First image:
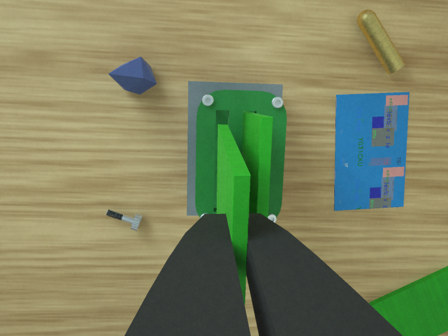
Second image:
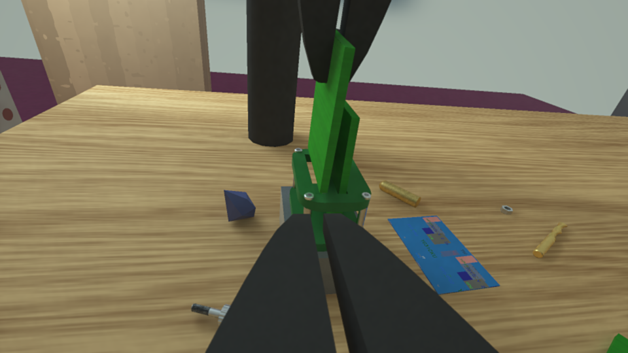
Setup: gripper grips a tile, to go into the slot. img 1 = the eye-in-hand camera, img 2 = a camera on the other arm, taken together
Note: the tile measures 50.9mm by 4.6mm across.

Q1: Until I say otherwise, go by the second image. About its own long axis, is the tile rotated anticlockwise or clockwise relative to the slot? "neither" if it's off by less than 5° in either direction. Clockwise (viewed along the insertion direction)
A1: neither

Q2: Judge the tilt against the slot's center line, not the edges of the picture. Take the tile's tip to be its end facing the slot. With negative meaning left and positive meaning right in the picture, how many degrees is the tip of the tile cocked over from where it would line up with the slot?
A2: -1.8°

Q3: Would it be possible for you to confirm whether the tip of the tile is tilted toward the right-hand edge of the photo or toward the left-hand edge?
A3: It is tilted toward the left-hand edge.

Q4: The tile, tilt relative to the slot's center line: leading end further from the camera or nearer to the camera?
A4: Further

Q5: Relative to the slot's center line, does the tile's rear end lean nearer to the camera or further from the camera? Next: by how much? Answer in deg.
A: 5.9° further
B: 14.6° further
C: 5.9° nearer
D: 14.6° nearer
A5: C

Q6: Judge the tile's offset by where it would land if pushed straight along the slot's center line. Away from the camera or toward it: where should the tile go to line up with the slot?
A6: Away from it

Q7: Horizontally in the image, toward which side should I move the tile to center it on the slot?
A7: The left.

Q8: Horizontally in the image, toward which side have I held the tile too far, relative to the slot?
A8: The right.
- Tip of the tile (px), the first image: (221, 175)
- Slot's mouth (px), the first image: (221, 162)
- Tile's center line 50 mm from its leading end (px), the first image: (230, 216)
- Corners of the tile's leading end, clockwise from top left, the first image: (217, 124), (227, 124), (225, 221), (216, 221)
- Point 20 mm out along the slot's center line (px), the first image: (223, 169)
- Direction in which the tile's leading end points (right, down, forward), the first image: [-0.08, -0.28, 0.96]
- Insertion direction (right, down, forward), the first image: [-0.08, -0.18, 0.98]
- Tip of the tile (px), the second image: (316, 167)
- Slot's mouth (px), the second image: (314, 171)
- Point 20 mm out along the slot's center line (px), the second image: (317, 144)
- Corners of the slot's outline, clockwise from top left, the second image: (304, 154), (313, 154), (326, 193), (315, 194)
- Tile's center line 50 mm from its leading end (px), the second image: (328, 93)
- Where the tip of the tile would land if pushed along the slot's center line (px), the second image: (315, 176)
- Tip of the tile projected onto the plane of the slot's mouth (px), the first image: (221, 172)

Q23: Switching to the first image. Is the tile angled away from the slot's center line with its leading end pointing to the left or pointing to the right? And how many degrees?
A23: Left, 0.3°
